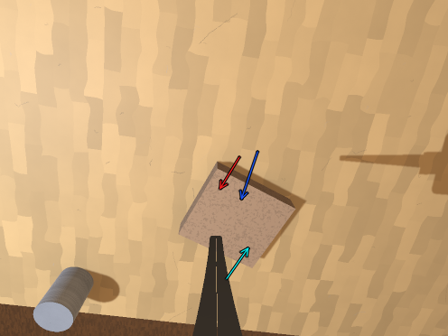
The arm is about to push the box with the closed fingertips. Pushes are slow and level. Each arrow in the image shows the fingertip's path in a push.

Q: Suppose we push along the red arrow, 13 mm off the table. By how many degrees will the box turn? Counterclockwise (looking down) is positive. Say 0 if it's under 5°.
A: 15
